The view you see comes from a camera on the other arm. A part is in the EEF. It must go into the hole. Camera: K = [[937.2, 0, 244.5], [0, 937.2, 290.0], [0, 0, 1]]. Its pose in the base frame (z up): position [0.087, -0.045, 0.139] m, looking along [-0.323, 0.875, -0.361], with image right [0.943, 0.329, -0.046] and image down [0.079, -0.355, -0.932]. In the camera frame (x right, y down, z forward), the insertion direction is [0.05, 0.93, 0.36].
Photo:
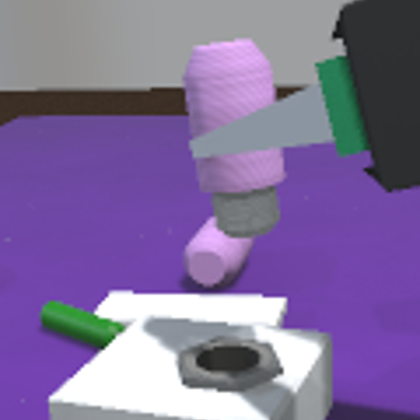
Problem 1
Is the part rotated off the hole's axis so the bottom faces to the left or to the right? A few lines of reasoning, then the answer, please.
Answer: Bottom at [249, 231]
50 mm back along its center line: [223, 48]
If it were straight, that would be at [240, 47]
The difference has a component of 17.2 px to the left
At about 3.84 px/mm, that's 17.2 / 3.84 = 4.5 mm
Its upper end leans asin(4.5 / 50) = 5° that way, so its bottom points to the right
Answer: right
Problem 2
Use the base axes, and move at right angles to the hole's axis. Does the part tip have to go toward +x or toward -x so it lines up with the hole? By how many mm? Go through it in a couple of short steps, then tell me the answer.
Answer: Move to the right ≈ -7.7 mm, along [0.94, 0.35, 0.00]
Move further from the camera ≈ -13.5 mm, along [-0.35, 0.94, 0.00]
x: -7.7 × 0.94 + -13.5 × -0.35 = -2.5 mm
Answer: -x, 2.5 mm
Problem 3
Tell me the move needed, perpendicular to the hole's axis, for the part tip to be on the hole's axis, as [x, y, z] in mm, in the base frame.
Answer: [-2.4, -15.3, 0.0]
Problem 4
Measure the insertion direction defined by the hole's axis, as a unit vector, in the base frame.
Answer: [0.00, 0.00, -1.00]
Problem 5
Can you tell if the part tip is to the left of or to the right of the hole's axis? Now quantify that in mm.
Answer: right, 7.7 mm
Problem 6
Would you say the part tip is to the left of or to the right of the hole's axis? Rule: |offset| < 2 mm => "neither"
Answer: right
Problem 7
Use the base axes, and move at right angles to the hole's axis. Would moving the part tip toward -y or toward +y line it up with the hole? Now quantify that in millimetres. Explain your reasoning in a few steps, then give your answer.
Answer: Move to the right ≈ -7.7 mm, along [0.94, 0.35, 0.00]
Move further from the camera ≈ -13.5 mm, along [-0.35, 0.94, 0.00]
y: -7.7 × 0.35 + -13.5 × 0.94 = -15.4 mm
Answer: -y, 15.4 mm
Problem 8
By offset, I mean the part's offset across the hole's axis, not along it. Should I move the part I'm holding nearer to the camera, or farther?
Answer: I should move it nearer.
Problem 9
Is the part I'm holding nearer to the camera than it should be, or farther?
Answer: It's farther than it should be.
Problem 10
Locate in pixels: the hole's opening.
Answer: [228, 358]
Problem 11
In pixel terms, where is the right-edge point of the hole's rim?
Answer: [261, 357]
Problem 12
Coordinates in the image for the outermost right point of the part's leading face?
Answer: [271, 228]
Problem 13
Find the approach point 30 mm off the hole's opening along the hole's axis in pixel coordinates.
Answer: [222, 256]
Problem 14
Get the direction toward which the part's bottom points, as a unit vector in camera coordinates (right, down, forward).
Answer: [0.14, 0.94, 0.31]
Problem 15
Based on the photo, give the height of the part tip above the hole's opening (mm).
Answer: 32.3 mm
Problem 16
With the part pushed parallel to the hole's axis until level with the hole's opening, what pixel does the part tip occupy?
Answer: [254, 337]
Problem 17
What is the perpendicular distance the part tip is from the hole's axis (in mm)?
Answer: 15.5 mm
